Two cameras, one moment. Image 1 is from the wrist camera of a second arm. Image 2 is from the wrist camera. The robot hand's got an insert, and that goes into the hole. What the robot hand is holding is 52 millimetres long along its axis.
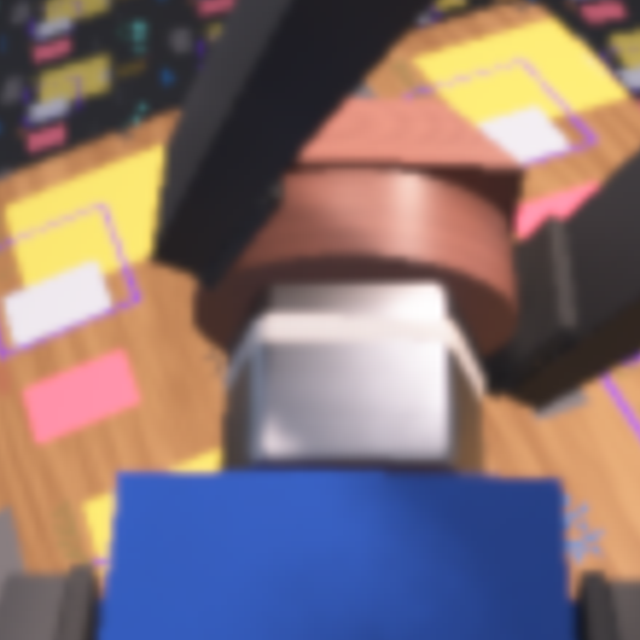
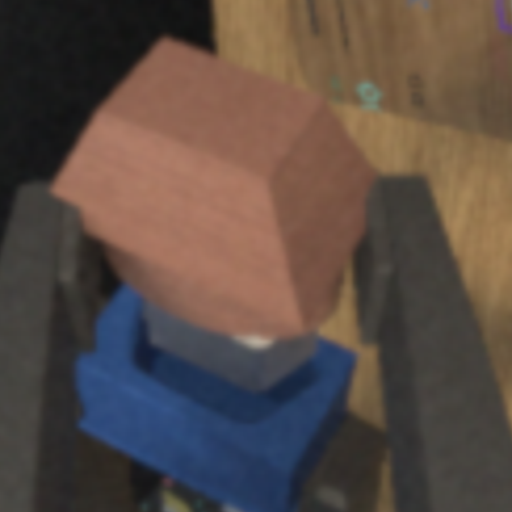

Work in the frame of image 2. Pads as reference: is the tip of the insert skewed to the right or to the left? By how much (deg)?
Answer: 0°
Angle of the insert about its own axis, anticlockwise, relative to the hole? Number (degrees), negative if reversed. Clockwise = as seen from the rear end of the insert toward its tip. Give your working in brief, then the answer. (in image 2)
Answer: Across its tip, its midline runs from (148, 306) to (295, 376)
Matched to the hole, that would run from (148, 306) to (295, 376)
So it's rolled about 0°
=> 0
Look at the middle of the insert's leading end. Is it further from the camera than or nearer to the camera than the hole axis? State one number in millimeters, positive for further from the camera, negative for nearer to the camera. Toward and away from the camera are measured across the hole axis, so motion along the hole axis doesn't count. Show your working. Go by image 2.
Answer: Image 2: tip at (220, 340), hole at (213, 355)
Image 1: tip at (352, 488), hole at (338, 536)
Let g be the gap along the axis, d the offset away from image 2's camera, and s the offset to the right in image 2
s ≈ 1.2 mm
In image 2 it looks 2.2 mm out along the axis: 0.49 g + 0.87 d - 0.01 s = 2.2
In image 1 it looks 4.8 mm out along the axis: 0.86 g - 0.43 d - 0.27 s = 4.8
Solving: g = 5.6 mm, d = -0.6 mm
=> -0.6
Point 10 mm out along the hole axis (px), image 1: (339, 451)
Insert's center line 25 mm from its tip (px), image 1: (354, 299)
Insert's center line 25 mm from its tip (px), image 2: (216, 245)
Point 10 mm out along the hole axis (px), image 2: (211, 323)
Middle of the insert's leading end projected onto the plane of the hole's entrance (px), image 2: (221, 358)
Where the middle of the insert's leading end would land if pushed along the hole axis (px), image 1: (352, 536)
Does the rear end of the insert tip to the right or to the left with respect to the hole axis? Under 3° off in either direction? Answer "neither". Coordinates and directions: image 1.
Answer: neither
